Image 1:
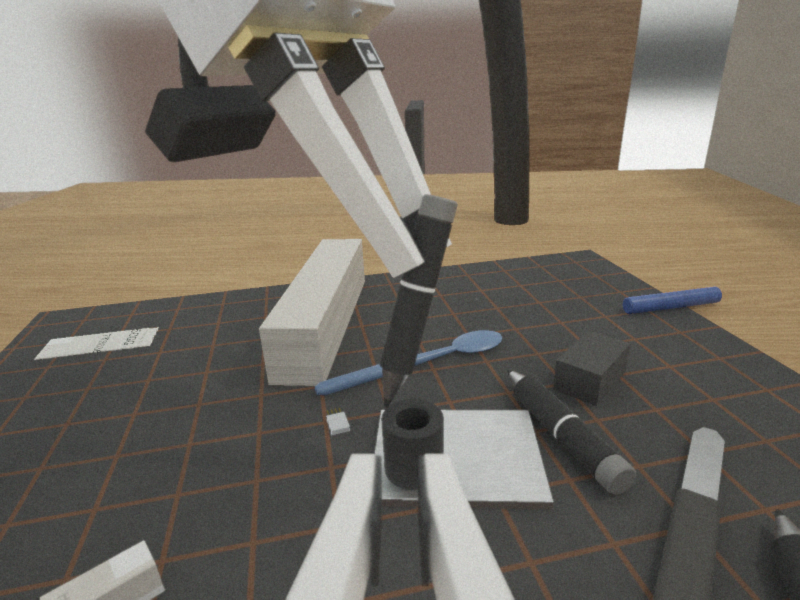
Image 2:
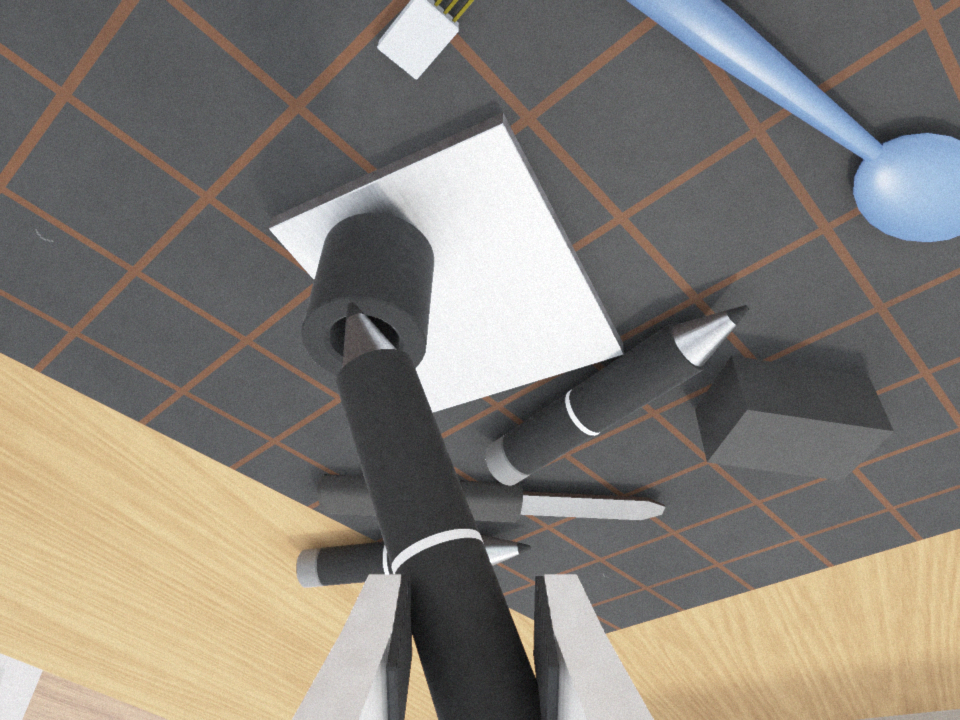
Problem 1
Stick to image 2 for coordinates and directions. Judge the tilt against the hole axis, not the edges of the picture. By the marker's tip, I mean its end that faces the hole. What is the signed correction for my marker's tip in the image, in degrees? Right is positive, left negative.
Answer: 23°
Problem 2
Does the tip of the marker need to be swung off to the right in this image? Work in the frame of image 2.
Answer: Yes.
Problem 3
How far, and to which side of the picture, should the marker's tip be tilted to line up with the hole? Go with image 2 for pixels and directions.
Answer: 23° to the right
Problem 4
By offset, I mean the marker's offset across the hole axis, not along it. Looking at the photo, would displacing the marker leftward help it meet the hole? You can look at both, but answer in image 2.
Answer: No
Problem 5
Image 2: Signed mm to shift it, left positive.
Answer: -4.8 mm
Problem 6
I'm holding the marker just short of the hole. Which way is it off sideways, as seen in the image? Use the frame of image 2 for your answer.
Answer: Left.
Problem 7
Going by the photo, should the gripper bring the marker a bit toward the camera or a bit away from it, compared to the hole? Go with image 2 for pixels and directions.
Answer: A bit away from the camera, 14.1 mm.
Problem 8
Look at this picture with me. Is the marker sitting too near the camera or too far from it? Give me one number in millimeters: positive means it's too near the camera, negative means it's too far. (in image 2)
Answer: +14.1 mm
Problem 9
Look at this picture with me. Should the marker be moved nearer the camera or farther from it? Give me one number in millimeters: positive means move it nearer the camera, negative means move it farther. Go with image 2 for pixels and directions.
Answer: -14.1 mm
